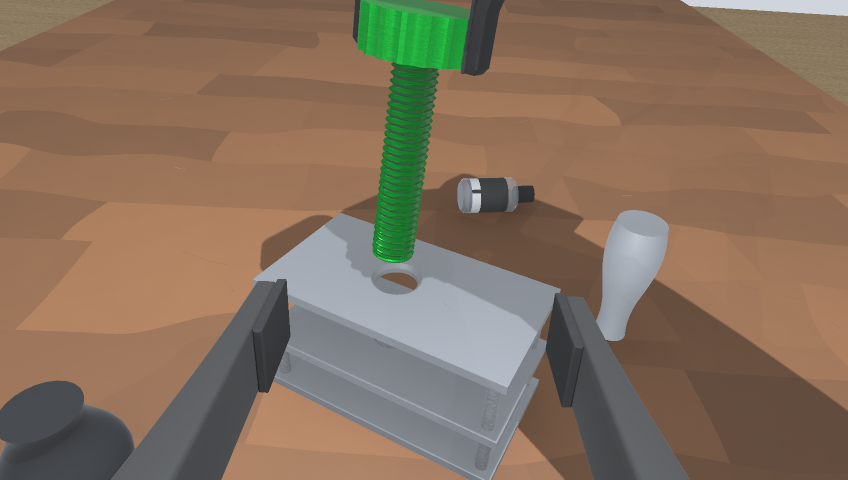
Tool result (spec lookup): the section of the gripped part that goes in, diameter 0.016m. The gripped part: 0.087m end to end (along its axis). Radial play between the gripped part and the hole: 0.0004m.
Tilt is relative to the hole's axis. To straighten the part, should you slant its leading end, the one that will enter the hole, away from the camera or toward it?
away

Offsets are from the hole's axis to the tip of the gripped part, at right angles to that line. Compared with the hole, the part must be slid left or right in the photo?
Right

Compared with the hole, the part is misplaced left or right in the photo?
Left

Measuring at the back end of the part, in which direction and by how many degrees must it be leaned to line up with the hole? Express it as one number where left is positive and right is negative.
+5.0°

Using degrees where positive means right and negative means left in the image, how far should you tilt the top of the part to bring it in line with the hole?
-5.0°

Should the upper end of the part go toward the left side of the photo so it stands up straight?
Yes
